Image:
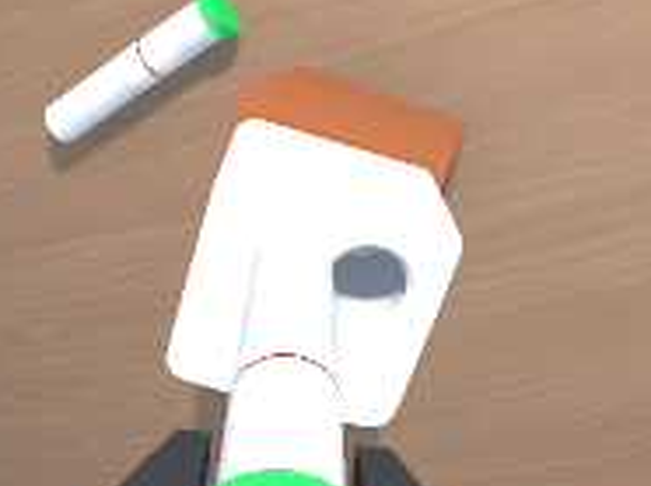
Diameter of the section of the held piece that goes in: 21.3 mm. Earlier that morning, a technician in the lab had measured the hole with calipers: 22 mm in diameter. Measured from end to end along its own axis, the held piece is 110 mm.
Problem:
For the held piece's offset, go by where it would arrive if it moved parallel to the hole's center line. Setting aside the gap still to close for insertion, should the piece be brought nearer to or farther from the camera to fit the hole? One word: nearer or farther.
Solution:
farther
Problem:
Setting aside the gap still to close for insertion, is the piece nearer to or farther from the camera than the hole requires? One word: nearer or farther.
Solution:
nearer
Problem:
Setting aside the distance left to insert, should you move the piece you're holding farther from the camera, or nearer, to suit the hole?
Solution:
Farther
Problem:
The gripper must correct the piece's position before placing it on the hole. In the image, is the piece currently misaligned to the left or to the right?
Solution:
To the left
